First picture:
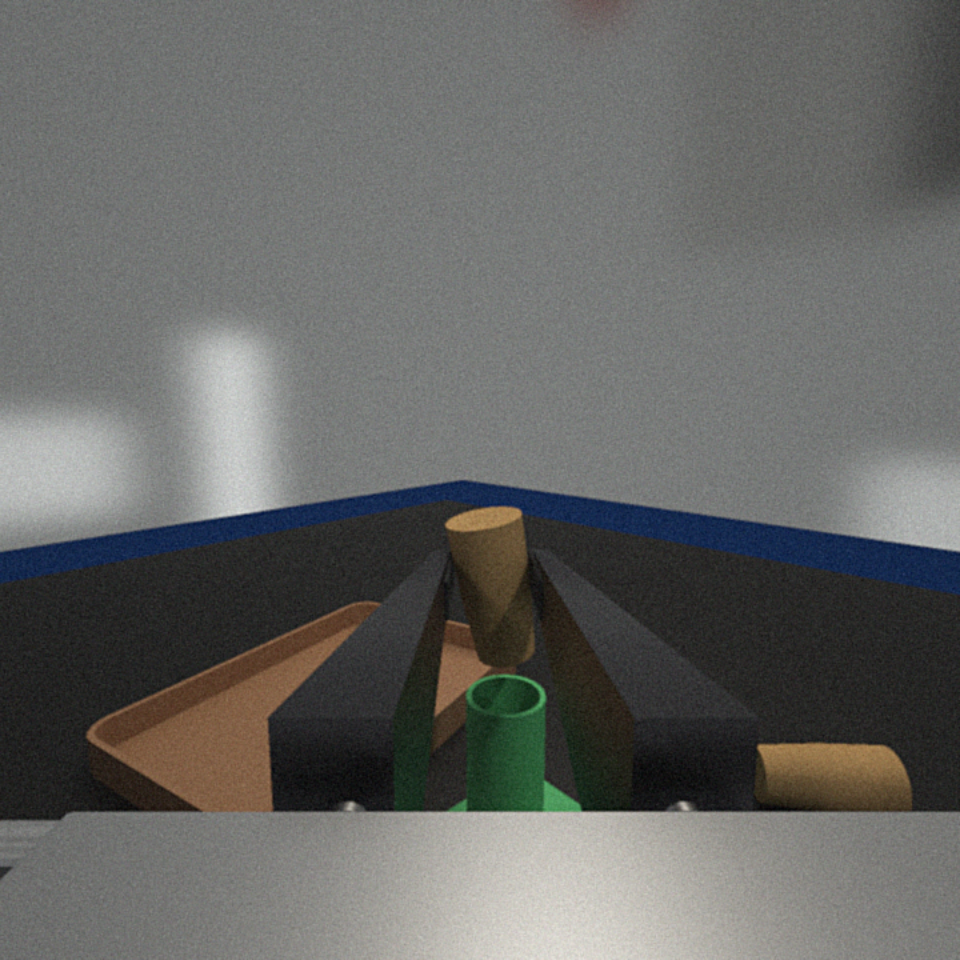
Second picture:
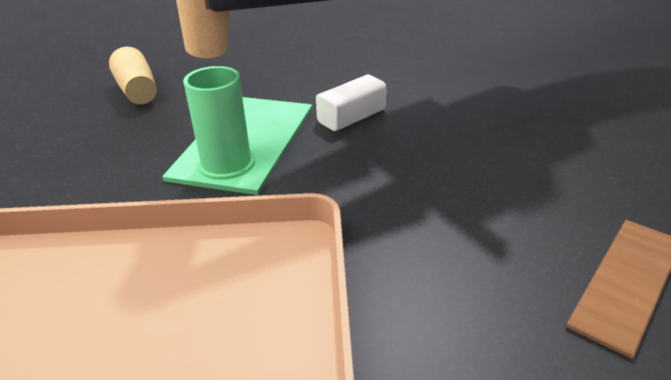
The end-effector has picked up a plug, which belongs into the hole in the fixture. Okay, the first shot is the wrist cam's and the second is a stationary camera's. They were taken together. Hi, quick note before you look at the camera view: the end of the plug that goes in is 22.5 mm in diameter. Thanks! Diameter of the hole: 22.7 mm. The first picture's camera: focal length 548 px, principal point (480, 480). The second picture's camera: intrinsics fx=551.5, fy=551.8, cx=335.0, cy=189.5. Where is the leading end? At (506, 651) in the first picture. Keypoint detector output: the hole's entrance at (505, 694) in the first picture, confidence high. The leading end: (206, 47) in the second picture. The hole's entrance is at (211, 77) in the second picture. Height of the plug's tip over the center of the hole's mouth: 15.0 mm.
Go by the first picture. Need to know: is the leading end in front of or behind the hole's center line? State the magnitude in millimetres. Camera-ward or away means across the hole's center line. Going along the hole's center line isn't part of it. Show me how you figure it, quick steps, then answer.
The first picture: leading end at (506, 651), hole at (505, 694)
The second picture: leading end at (206, 47), hole at (211, 77)
Let g be the gap along the axis, d the offset away from the first picture's camera, and s the offset to the right in the first picture
s ≈ 0.0 mm
In the first picture it looks 13.0 mm out along the axis: 0.87 g + 0.5 d = 13.0
In the second picture it looks -0.1 mm across the axis (right is positive): -0.96 d - 0.27 s = -0.1
Solving: g = 14.9 mm, d = 0.1 mm
=> 0.1 mm behind
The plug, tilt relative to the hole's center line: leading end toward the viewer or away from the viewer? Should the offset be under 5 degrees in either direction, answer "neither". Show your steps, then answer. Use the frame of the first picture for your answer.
If it were straight, the plug would be seen about 64° from end-on
It's seen about 61° from end-on
Its top leans 64 - 61 = 3° toward the viewer, so its leading end points away from the viewer
=> neither
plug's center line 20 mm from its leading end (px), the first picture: (496, 594)
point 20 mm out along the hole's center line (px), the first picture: (506, 637)
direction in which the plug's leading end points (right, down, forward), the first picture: [0.16, 0.97, 0.20]
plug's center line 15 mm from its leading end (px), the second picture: (204, 16)
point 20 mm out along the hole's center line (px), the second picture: (204, 36)
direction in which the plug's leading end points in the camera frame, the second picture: [-0.10, 0.73, 0.68]
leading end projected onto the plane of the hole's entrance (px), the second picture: (211, 77)
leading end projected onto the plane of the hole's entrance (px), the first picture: (505, 694)
